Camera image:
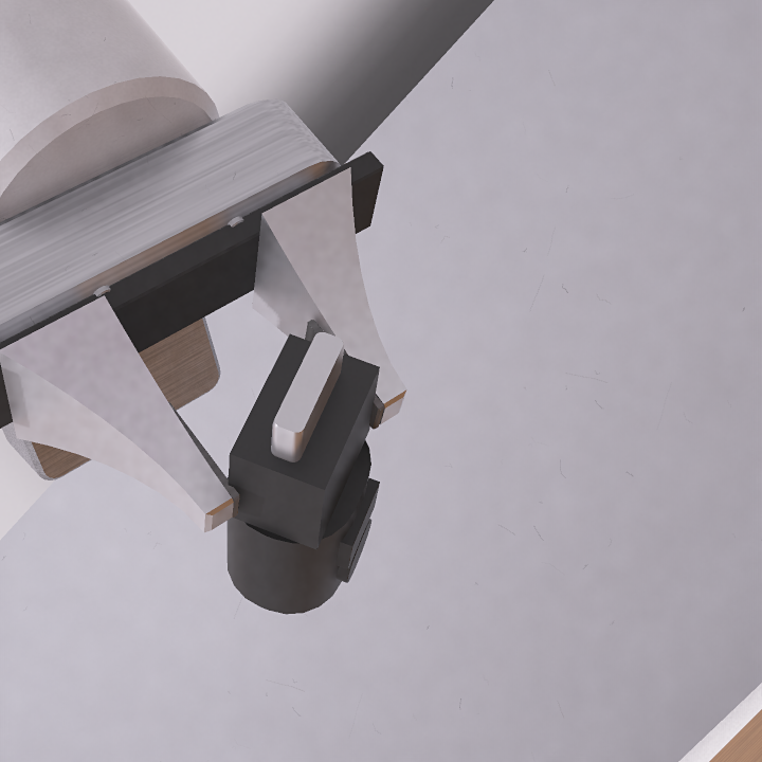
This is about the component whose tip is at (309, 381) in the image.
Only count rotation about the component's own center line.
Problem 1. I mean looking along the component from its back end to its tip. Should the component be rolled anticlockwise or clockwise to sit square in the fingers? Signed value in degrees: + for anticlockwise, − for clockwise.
+32
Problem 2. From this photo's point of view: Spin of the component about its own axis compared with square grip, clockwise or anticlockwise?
Anticlockwise
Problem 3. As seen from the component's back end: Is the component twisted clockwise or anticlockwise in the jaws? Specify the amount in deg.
Clockwise, 32°
